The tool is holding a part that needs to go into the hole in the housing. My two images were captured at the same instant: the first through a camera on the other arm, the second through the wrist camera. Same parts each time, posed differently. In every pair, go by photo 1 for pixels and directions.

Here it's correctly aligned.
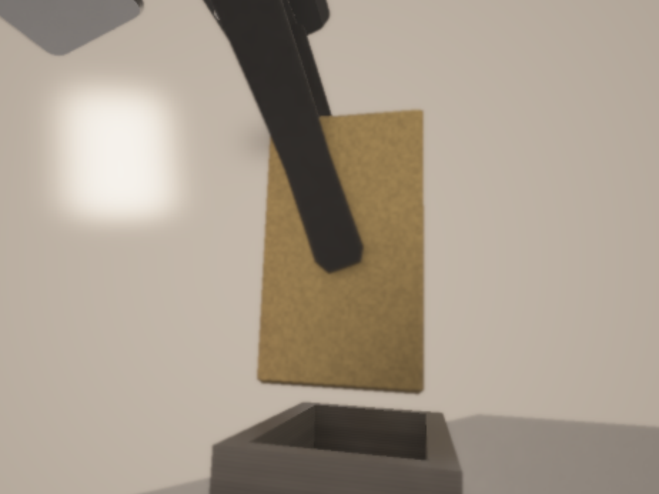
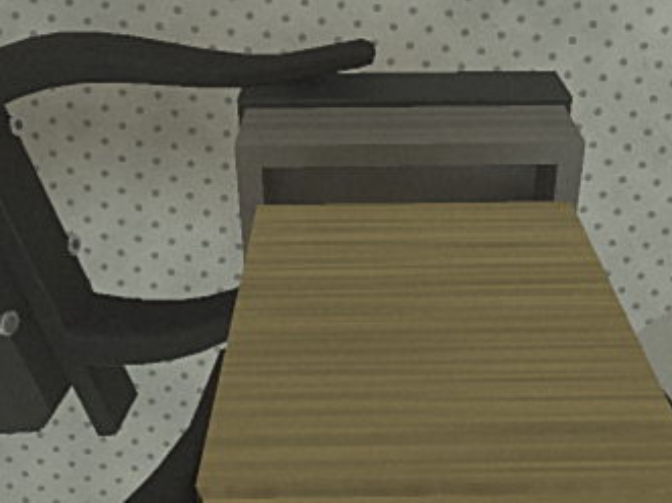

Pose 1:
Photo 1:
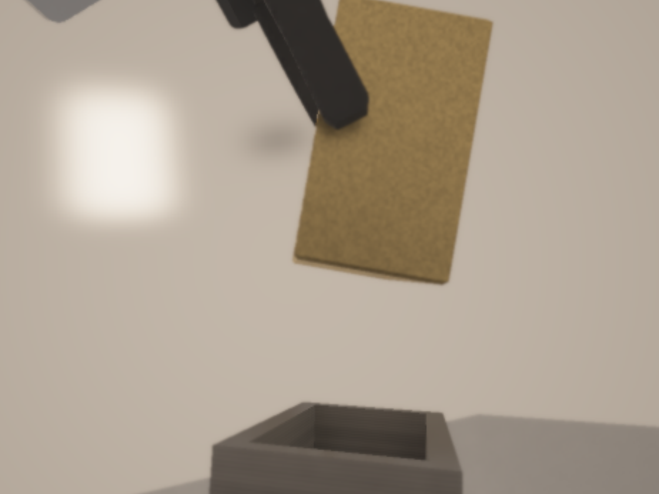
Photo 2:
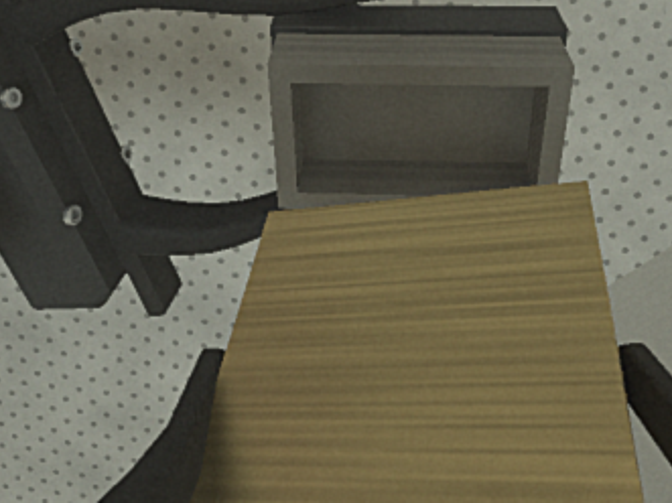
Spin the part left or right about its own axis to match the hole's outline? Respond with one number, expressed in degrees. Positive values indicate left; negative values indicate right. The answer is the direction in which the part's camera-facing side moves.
16
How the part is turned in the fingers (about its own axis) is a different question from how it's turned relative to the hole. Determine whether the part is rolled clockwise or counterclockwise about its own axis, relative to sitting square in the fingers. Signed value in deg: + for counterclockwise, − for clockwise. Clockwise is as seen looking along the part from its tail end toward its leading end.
17
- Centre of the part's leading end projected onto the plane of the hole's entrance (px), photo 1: (347, 422)
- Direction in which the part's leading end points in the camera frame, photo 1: [-0.18, 0.98, -0.02]

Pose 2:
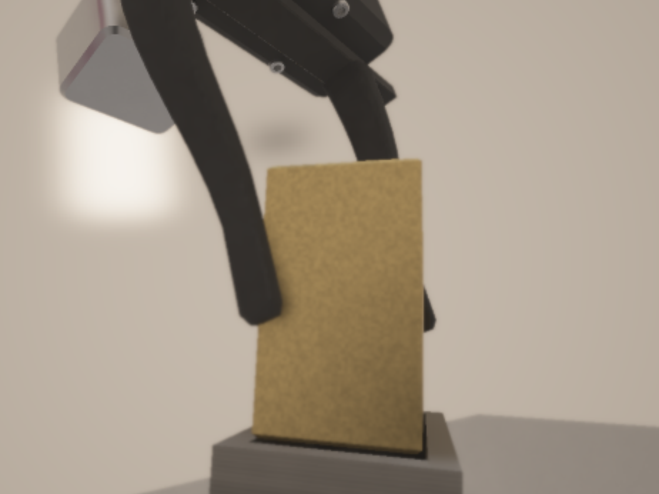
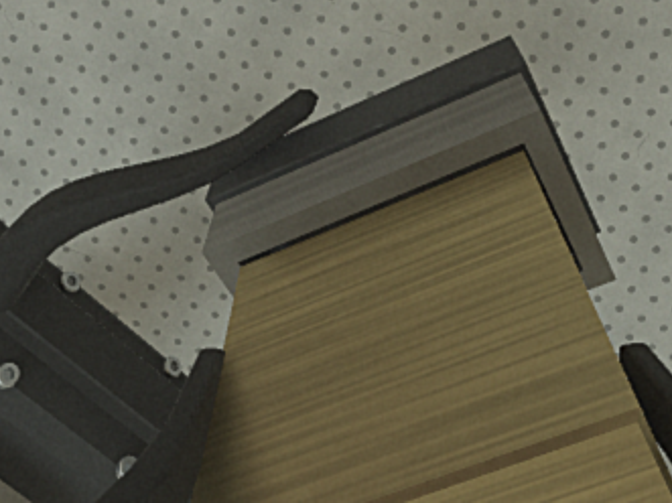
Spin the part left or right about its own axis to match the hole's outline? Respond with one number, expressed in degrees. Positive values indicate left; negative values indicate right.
0
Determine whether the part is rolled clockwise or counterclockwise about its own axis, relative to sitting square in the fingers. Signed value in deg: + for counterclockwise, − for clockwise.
25
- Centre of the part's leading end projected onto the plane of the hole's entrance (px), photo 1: (355, 424)
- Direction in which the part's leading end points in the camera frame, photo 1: [-0.05, 0.98, -0.17]
